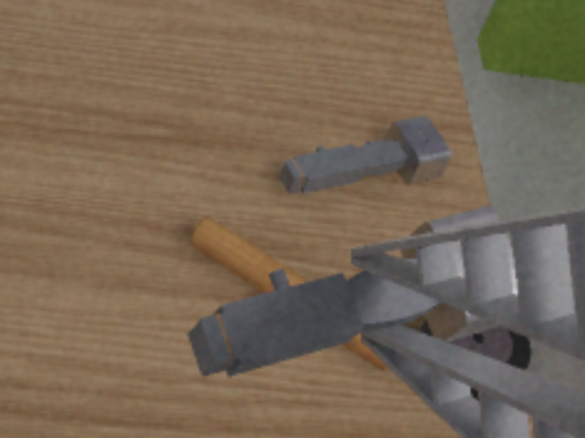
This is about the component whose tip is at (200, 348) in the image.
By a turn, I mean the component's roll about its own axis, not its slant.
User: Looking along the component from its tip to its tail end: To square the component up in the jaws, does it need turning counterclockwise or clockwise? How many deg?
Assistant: clockwise, 31°
